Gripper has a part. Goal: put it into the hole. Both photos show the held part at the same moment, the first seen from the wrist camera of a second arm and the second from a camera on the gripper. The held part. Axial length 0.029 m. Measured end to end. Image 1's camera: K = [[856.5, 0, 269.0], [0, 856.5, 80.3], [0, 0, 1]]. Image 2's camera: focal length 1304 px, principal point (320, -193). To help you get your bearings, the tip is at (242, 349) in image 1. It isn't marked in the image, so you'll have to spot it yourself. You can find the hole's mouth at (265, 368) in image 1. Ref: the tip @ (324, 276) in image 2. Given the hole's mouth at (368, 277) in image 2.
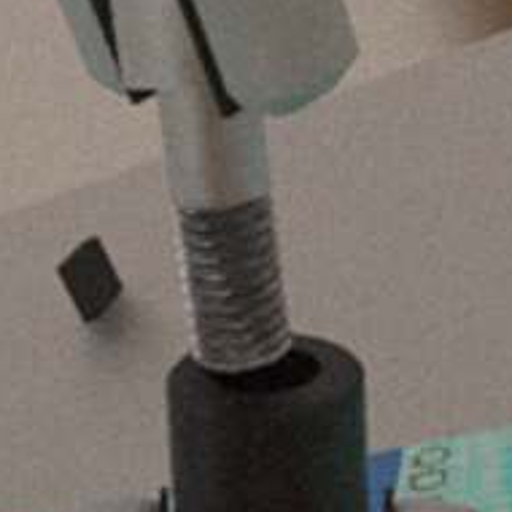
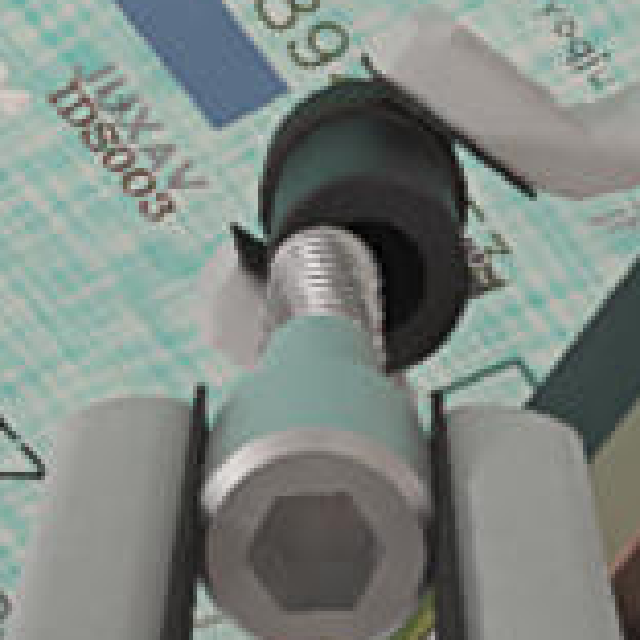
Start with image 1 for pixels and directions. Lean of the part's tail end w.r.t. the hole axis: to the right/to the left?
Left
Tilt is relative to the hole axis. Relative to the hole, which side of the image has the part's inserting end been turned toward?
Right
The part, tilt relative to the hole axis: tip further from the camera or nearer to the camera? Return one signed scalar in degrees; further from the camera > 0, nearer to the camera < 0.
3
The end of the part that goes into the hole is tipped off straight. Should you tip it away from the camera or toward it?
toward
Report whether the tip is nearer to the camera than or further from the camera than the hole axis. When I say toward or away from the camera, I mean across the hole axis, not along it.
Further
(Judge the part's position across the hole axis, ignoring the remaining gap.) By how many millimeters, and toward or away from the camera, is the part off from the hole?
2.7 mm away from the camera.
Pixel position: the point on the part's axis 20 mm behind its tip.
(209, 98)
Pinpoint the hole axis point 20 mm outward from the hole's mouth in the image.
(253, 104)
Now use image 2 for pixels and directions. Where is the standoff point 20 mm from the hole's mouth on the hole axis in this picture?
(376, 409)
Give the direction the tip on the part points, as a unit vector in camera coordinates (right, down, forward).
[0.02, -0.11, 0.99]
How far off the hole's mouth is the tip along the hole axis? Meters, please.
0.0005 m
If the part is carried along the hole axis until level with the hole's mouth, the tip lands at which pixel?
(324, 274)
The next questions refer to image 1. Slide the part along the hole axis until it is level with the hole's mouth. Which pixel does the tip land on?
(242, 355)
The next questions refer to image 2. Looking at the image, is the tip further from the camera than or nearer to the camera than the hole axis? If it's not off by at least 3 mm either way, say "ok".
ok
